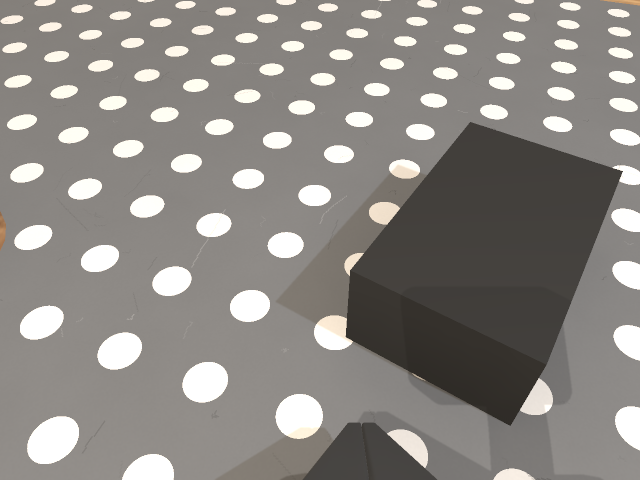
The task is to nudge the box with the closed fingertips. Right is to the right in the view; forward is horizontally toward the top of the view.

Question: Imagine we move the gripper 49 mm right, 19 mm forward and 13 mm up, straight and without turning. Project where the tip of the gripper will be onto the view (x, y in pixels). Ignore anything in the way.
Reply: (559, 350)

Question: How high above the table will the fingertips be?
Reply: 24 mm

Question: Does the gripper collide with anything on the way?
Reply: Yes.

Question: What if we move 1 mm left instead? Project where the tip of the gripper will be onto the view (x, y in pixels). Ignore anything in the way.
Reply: (356, 446)

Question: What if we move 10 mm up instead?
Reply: (363, 427)

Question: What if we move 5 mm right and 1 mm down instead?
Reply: (381, 447)

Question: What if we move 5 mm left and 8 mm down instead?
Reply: (339, 460)

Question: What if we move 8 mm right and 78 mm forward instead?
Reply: (370, 221)

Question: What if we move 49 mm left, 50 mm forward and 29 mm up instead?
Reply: (172, 212)

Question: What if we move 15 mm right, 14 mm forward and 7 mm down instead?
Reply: (411, 407)
